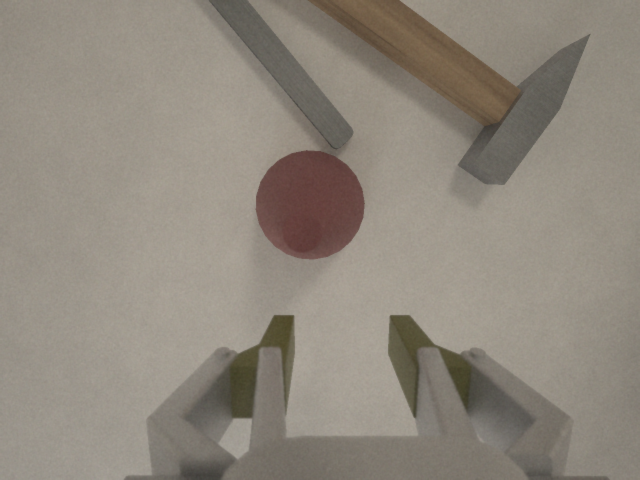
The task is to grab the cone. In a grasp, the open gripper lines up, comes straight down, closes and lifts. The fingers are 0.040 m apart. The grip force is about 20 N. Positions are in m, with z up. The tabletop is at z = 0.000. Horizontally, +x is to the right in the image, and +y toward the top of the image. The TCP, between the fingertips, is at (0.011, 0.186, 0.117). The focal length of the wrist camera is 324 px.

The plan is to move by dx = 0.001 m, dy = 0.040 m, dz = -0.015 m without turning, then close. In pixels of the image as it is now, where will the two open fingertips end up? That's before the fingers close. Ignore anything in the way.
(298, 236) and (387, 236)

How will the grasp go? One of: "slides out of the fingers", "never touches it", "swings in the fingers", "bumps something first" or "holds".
bumps something first

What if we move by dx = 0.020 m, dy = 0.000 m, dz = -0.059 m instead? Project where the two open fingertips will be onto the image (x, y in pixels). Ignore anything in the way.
(335, 288) and (401, 288)

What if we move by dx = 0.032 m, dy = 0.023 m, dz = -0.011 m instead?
(367, 275) and (456, 275)
